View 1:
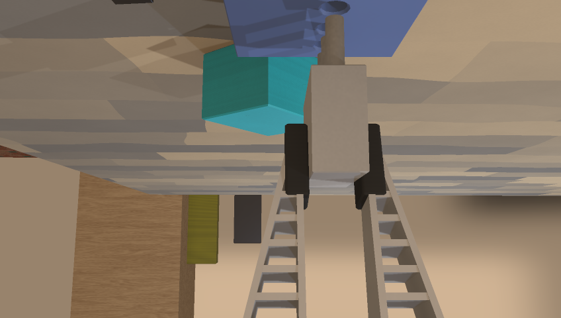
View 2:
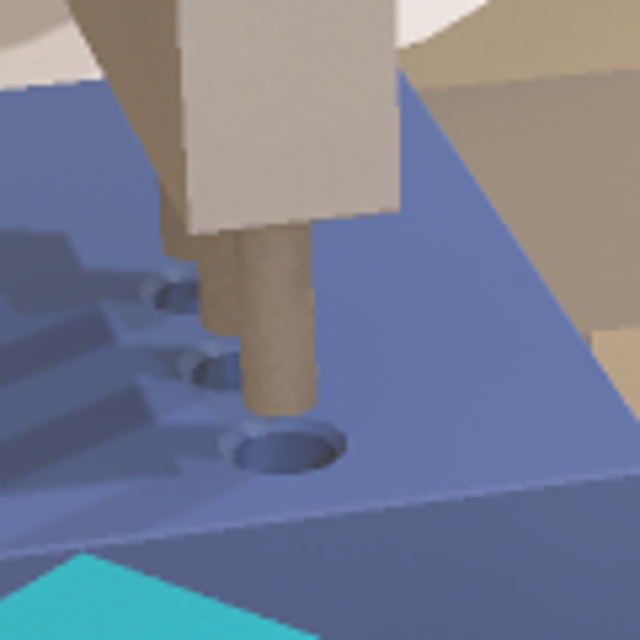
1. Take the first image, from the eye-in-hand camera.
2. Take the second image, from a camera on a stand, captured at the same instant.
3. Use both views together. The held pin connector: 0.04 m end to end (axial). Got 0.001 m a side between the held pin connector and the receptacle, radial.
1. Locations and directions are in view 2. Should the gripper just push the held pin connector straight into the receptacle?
Yes. It's lined up and straight, so slide it straight in.
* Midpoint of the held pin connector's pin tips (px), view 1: [329, 38]
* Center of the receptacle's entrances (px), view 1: [329, 28]
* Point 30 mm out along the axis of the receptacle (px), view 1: [331, 133]
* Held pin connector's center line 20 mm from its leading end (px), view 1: [330, 107]
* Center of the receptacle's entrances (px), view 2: [240, 364]
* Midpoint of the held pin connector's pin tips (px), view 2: [237, 321]
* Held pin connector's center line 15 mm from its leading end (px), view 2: [227, 100]
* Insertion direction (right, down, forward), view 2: [0.00, 0.80, 0.60]
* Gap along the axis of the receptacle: 2.9 mm
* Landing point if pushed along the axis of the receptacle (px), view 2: [239, 362]
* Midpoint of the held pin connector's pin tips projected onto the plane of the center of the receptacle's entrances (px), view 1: [329, 28]
